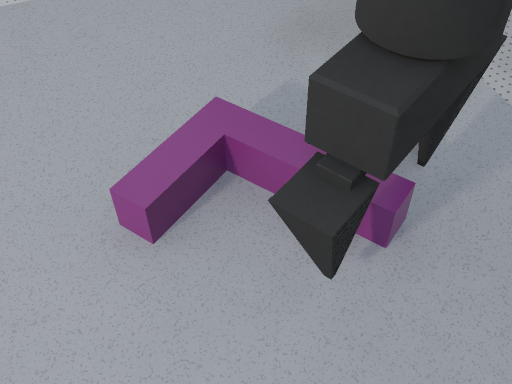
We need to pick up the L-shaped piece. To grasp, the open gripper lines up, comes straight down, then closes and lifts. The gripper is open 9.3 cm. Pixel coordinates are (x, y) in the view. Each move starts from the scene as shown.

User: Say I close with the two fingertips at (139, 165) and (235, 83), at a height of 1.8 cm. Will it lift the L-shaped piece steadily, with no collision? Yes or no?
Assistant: No

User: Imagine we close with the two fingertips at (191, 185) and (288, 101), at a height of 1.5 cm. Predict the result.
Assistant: A finger hits the L-shaped piece on the way in.

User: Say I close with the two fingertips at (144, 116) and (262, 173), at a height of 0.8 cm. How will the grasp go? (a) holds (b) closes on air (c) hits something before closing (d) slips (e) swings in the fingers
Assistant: c

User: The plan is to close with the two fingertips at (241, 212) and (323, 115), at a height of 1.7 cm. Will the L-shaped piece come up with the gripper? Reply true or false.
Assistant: true

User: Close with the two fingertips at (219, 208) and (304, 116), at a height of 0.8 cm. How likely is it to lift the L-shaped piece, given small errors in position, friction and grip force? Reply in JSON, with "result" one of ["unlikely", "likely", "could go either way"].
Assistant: {"result": "likely"}

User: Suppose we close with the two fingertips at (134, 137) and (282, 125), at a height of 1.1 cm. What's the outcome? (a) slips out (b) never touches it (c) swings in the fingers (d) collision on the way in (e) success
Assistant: a
